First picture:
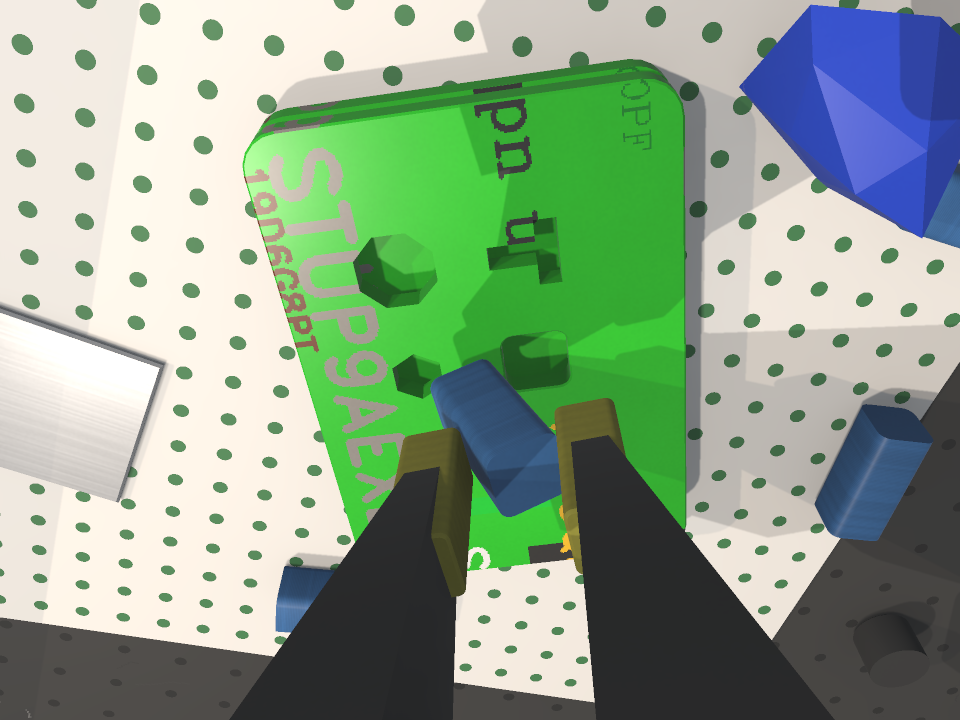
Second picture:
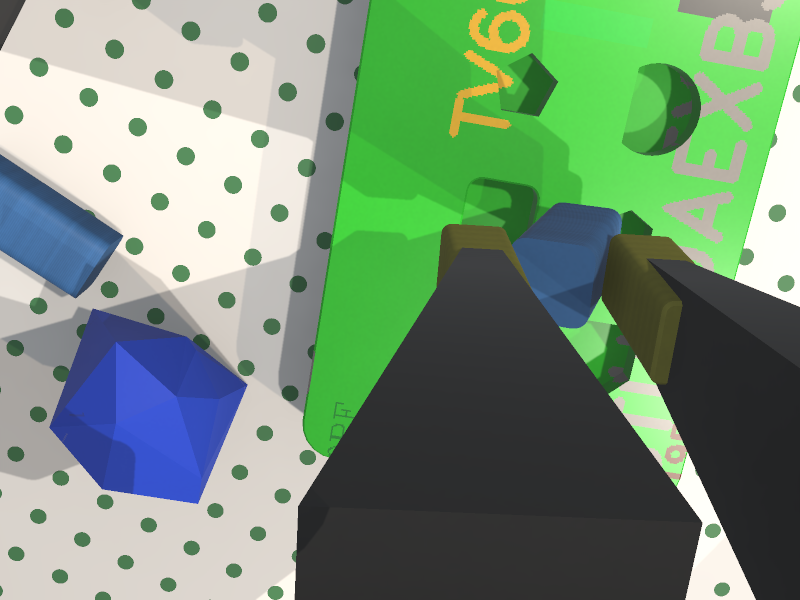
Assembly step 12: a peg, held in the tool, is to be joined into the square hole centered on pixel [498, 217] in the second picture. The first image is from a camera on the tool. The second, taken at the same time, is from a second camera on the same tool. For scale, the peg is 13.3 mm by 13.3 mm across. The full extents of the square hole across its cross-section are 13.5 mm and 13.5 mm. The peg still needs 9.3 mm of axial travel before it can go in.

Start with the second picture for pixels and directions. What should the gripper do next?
Swing the peg's rear end 21 degrees right, pivoting on its leading end. Roll it 6 degrees clockwise, as seen from its rear end. Move the peg 14.3 mm left and 2.7 mm up in the image. Then slide it straight in.
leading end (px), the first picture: (467, 396)
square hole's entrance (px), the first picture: (536, 362)
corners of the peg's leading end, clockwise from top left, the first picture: (427, 381), (489, 355), (505, 409), (445, 435)
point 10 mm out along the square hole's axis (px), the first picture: (540, 390)
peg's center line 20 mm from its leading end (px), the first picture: (504, 444)
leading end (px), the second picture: (582, 240)
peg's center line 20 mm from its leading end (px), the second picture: (562, 266)
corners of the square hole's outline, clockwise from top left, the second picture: (470, 176), (540, 188), (525, 257), (457, 245)
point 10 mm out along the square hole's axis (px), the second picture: (505, 227)
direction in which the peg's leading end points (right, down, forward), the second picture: [0.34, -0.27, 0.90]
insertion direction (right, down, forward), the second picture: [-0.02, -0.26, 0.97]
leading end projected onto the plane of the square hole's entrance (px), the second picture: (572, 231)
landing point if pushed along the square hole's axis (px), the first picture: (466, 369)
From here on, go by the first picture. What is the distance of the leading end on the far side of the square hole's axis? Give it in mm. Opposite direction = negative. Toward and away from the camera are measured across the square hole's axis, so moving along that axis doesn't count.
+0.7
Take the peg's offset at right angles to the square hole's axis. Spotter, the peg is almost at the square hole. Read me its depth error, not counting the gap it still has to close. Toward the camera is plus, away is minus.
-0.7 mm
